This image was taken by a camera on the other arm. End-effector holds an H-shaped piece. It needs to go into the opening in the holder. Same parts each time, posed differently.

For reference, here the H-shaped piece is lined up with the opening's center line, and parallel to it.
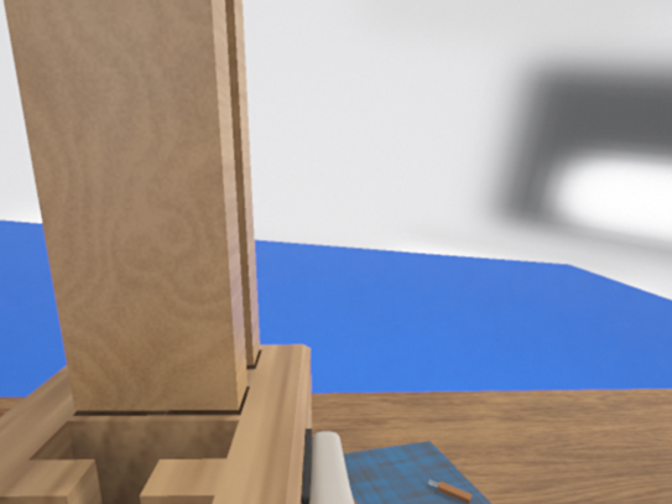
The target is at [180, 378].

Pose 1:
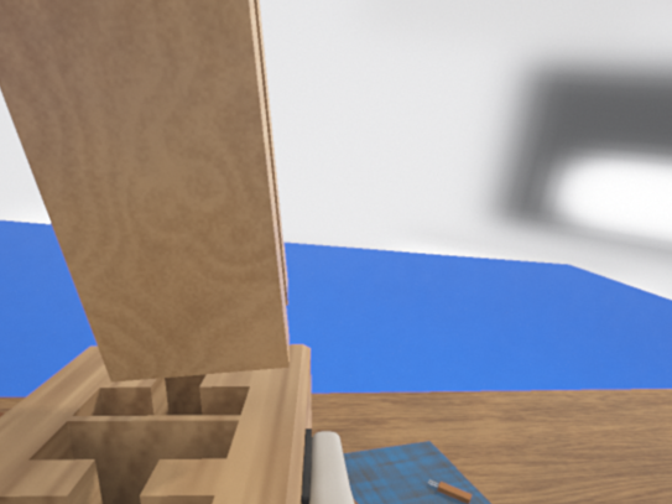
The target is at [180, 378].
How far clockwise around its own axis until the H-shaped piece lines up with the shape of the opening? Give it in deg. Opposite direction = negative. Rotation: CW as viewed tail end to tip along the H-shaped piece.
3.8
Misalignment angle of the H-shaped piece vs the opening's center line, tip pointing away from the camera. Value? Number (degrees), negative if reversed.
14.5
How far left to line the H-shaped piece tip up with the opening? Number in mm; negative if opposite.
8.9

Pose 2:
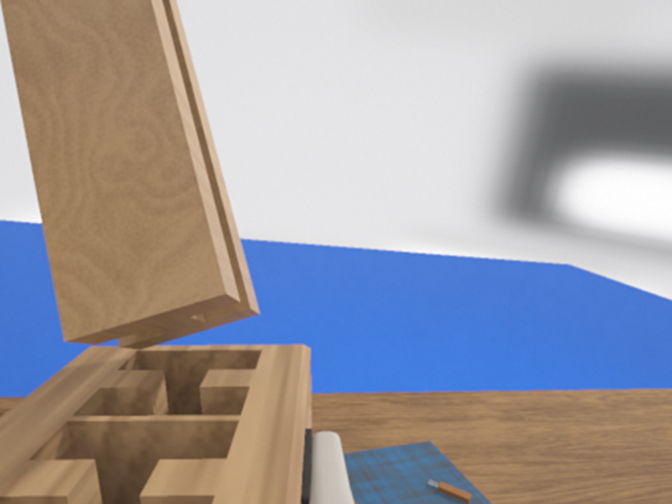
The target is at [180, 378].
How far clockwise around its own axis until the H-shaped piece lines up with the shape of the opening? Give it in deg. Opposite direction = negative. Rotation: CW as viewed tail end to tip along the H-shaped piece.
0.0
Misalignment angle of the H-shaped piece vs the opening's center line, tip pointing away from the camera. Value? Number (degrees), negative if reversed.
-29.5
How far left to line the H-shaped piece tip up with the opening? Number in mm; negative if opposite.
0.3

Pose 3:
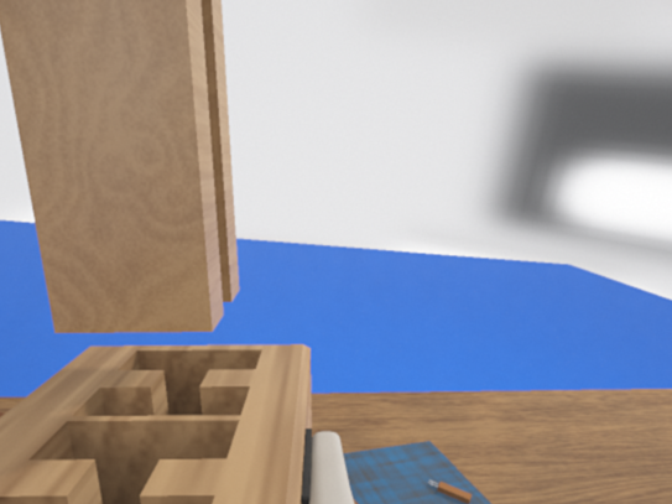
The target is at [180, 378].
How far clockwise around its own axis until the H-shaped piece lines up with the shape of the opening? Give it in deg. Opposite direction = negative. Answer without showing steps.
0.1
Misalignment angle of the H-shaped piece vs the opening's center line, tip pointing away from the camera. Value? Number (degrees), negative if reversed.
0.1
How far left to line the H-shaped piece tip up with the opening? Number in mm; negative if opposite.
-3.5

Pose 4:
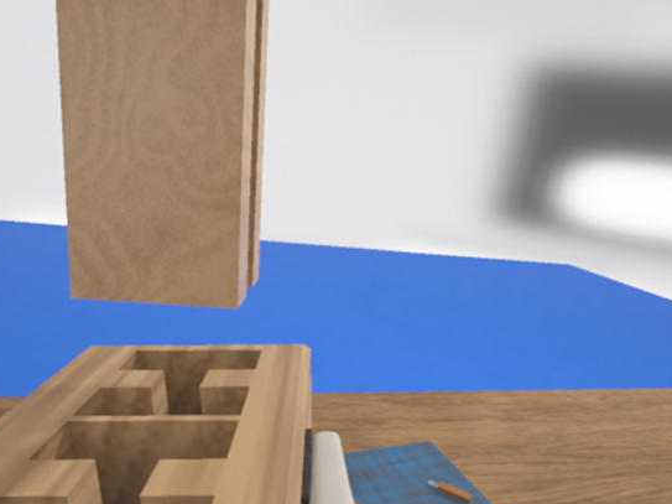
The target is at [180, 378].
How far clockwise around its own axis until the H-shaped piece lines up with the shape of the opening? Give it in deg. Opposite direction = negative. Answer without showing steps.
0.4
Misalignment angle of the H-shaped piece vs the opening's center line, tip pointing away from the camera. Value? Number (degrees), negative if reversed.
-1.9
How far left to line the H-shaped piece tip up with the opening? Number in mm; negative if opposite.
1.7

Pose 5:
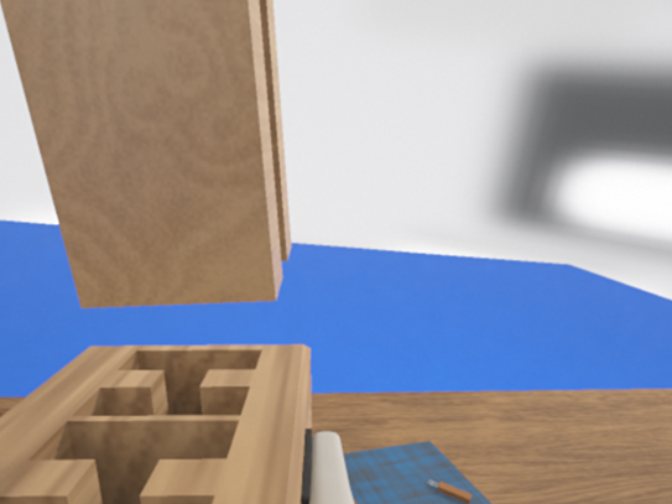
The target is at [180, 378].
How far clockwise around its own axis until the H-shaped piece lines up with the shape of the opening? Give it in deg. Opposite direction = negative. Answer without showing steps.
-1.1
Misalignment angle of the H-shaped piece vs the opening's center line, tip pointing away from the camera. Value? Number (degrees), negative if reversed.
5.2
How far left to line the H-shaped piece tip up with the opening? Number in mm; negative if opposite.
7.5

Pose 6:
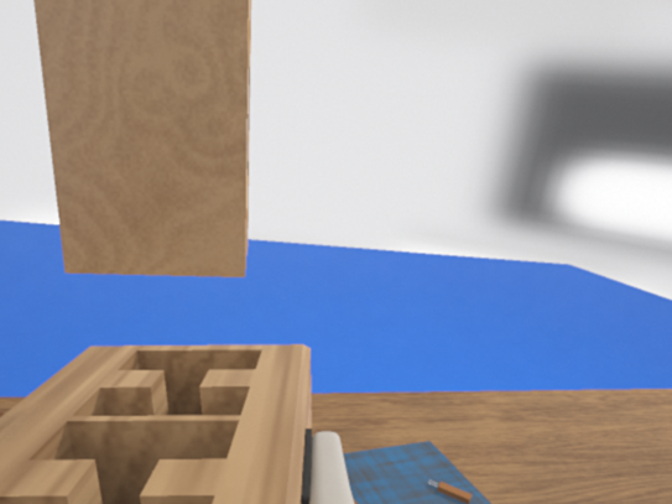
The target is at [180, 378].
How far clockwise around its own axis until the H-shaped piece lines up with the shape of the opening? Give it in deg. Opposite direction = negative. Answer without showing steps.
7.7
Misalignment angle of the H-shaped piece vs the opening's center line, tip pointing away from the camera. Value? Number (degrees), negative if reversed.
3.5
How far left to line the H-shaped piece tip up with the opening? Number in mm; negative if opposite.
0.9

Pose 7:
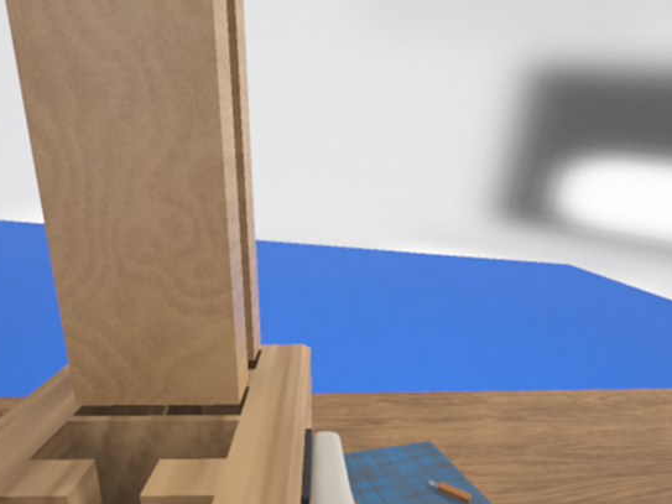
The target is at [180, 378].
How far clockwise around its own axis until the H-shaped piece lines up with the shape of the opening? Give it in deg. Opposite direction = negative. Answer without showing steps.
0.0
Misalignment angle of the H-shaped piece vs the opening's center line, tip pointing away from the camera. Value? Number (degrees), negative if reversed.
0.2
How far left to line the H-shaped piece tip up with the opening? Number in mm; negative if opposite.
0.4
